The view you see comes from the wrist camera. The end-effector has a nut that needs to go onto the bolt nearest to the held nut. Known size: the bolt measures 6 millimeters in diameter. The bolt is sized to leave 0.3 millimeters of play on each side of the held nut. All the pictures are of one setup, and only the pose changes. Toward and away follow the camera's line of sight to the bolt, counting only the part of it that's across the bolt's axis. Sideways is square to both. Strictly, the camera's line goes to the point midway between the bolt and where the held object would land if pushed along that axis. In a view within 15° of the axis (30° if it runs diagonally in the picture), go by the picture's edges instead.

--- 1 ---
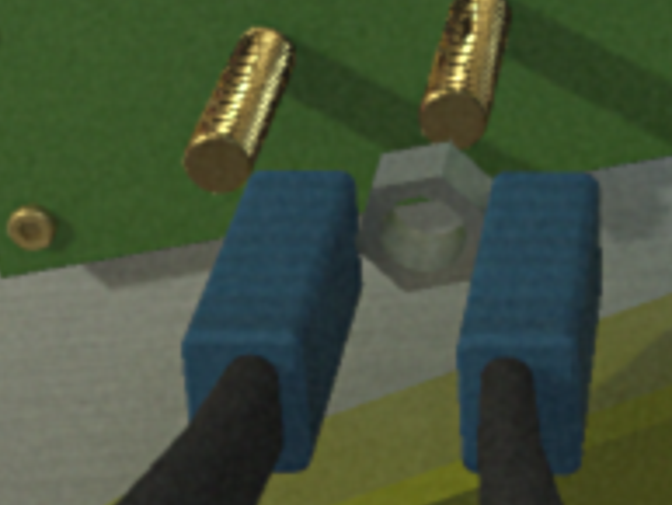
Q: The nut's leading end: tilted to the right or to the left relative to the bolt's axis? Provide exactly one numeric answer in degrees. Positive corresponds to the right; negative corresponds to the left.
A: 0
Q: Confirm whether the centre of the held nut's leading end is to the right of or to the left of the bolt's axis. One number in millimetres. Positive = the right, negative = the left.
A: 0.0
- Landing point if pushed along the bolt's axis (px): (452, 122)

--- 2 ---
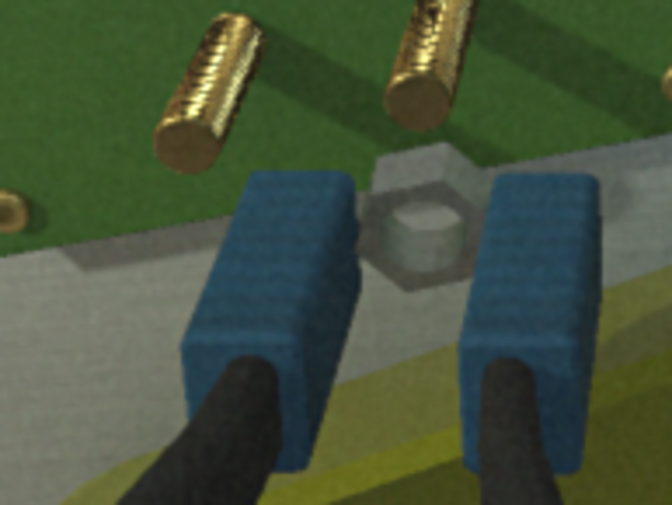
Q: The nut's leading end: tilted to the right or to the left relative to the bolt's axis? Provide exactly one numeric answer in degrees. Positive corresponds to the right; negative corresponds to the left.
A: -5
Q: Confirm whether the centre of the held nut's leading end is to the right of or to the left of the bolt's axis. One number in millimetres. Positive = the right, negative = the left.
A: +2.9
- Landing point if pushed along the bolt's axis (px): (453, 104)

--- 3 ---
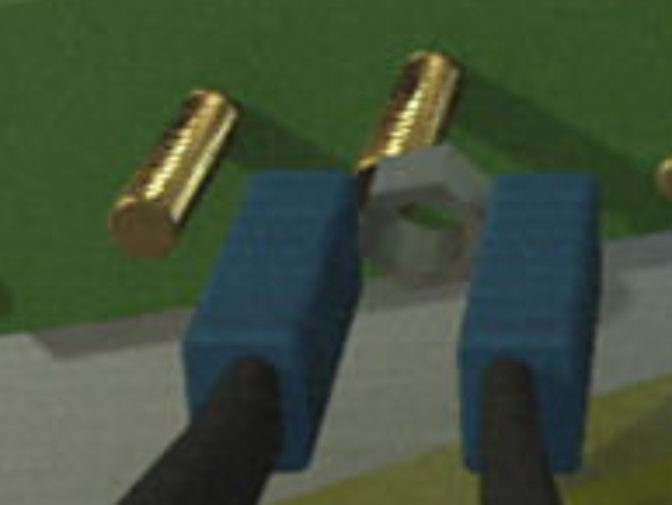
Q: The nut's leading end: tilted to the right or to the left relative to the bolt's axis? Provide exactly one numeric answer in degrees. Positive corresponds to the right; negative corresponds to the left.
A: -5
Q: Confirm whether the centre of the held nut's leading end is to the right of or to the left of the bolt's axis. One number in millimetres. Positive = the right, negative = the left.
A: +3.6
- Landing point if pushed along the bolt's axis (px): (437, 183)

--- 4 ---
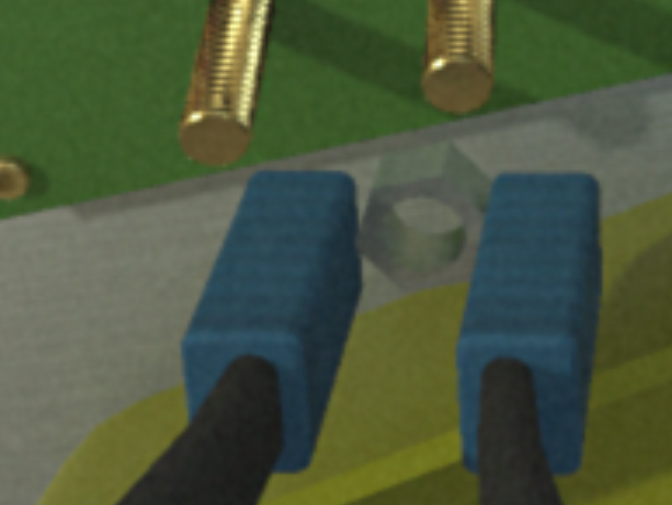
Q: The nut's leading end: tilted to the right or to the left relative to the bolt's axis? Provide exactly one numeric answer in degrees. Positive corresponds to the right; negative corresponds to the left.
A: +6
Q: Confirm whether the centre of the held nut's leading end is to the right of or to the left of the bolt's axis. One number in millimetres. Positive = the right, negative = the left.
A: -1.4
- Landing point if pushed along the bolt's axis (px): (438, 120)

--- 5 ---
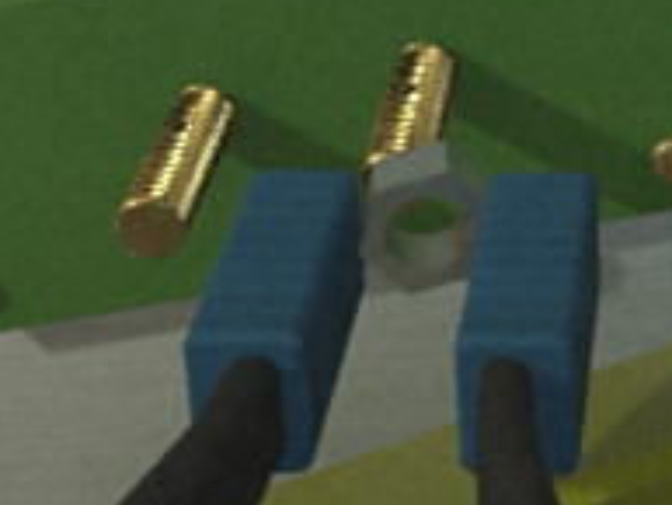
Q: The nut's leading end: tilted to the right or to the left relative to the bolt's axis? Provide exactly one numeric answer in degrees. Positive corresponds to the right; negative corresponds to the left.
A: -10
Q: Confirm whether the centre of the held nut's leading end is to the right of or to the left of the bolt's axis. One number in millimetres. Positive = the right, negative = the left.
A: +2.8
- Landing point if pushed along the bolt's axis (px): (433, 172)

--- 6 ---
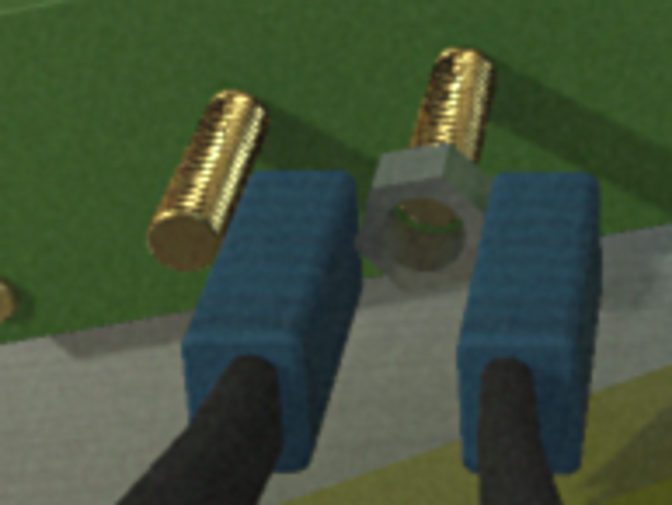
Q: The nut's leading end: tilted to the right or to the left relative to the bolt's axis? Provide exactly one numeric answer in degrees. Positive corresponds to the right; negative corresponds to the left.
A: 0
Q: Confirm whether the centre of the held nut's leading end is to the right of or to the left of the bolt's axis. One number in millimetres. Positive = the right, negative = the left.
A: 0.0
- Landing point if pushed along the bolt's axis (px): (433, 196)

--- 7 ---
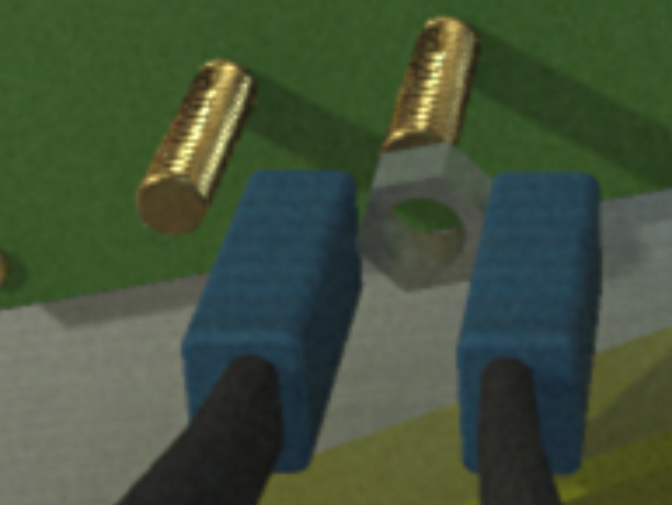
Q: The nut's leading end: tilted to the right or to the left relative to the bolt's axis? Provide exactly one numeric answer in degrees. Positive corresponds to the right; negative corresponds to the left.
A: 0
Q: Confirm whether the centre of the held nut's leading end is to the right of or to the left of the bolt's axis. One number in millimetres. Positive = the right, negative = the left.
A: +2.0
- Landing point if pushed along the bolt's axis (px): (438, 174)

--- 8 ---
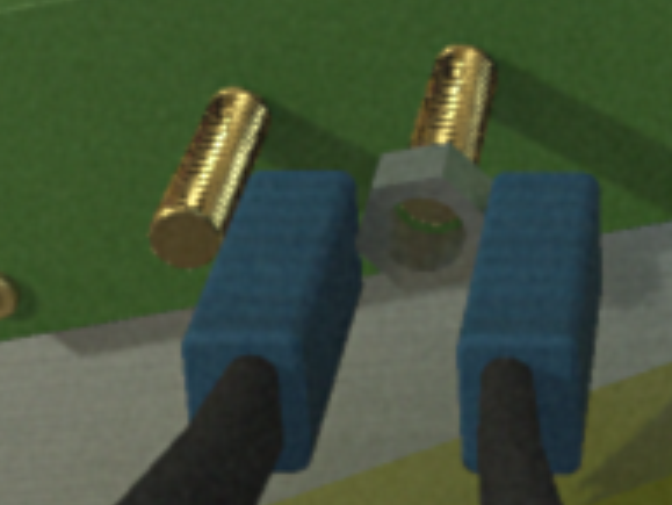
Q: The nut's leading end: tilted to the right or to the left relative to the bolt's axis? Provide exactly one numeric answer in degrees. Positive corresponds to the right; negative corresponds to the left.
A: 0
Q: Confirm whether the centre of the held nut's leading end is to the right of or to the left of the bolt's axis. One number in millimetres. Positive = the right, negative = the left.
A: 0.0
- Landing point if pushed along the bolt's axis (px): (433, 194)
